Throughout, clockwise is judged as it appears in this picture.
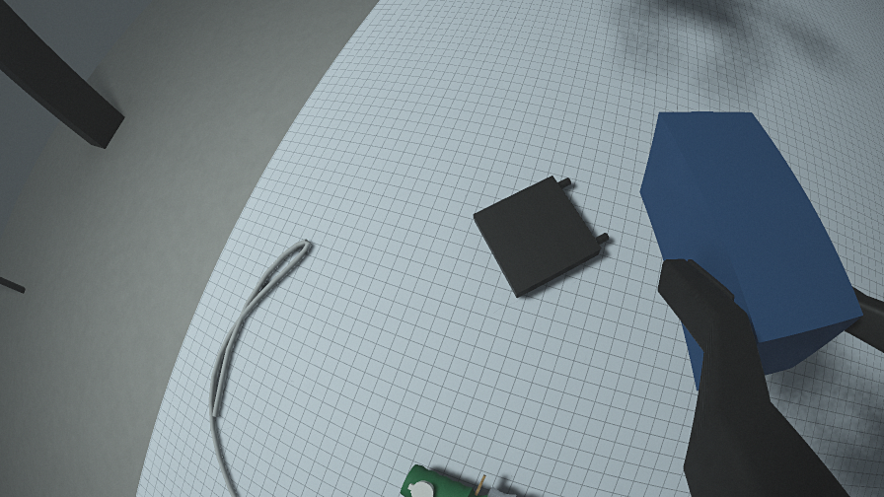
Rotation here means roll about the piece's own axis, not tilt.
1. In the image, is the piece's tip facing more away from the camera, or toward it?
Away
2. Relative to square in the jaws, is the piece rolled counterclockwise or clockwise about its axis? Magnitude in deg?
Counterclockwise, 8°
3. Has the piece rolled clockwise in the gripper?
No
